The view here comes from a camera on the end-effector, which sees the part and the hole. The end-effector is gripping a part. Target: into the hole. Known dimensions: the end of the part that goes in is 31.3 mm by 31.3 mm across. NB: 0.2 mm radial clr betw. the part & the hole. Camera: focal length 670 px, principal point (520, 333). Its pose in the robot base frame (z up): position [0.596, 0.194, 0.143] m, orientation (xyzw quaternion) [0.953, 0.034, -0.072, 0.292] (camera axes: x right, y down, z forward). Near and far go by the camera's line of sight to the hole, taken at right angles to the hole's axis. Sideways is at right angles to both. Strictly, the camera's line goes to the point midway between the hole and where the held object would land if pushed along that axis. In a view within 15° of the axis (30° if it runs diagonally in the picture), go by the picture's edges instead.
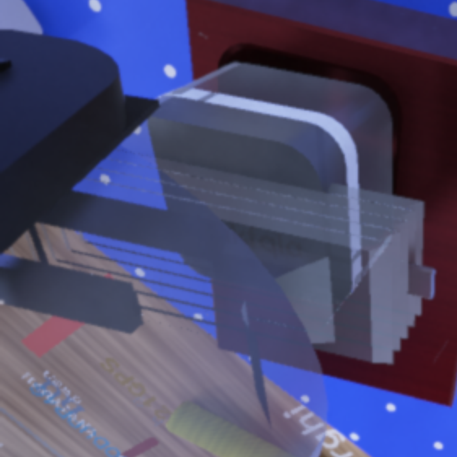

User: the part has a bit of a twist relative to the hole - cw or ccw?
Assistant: ccw
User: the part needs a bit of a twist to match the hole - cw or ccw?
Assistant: cw
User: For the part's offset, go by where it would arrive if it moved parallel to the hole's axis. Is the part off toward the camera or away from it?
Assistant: toward
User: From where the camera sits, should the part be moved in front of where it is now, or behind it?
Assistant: behind
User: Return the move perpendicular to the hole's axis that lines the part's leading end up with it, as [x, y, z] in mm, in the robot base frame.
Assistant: [-2.2, 0.1, 0.0]
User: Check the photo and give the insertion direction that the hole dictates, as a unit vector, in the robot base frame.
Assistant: [0.00, 0.00, -1.00]
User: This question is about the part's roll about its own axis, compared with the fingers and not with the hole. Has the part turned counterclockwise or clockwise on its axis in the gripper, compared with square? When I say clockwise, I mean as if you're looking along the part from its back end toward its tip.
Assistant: Counterclockwise
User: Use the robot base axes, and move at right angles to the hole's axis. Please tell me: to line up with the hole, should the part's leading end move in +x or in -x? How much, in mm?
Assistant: 2.2 mm -x
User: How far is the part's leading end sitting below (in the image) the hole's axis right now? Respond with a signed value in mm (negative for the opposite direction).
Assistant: +1.4
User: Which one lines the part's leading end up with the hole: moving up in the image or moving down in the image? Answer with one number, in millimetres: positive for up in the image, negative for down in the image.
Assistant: +1.4
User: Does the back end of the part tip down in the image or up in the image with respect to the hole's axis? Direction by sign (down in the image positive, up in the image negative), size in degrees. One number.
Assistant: 0.0
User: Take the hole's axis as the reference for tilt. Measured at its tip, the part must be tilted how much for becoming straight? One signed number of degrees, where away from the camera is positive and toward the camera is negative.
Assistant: +3.8°
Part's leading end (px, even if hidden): (312, 160)
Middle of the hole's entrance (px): (309, 152)
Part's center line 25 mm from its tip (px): (236, 223)
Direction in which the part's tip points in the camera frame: [0.21, -0.58, 0.79]
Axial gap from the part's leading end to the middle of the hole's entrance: 3.7 mm
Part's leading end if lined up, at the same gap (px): (300, 159)
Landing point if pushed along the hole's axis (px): (320, 153)
